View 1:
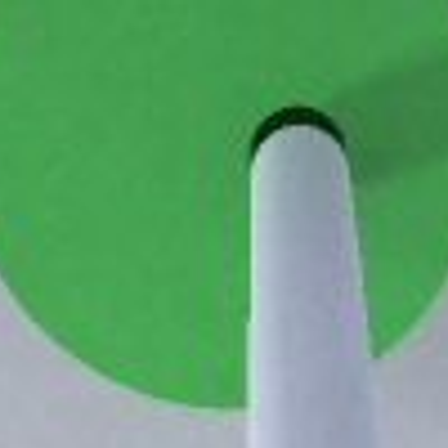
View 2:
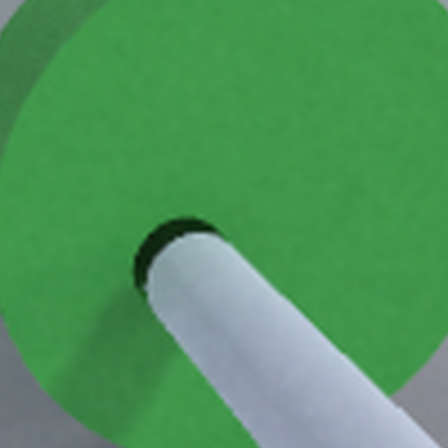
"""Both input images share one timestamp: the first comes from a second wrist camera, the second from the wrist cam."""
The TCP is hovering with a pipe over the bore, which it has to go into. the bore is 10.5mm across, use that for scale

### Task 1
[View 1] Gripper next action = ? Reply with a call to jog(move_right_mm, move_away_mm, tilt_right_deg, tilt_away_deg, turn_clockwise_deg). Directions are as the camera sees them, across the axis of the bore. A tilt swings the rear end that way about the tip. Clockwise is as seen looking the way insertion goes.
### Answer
jog(0.0, 0.0, 1, 0, 0)
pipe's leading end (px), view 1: (300, 178)
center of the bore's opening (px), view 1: (298, 159)
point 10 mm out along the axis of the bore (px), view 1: (301, 190)
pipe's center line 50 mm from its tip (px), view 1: (310, 364)
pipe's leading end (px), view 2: (193, 281)
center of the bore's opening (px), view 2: (181, 266)
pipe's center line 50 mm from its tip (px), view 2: (329, 432)
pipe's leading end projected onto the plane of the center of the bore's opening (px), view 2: (181, 267)
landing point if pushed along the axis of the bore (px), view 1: (298, 159)

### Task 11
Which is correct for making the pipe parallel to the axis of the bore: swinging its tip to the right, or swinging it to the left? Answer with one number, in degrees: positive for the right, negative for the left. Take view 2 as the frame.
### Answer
1
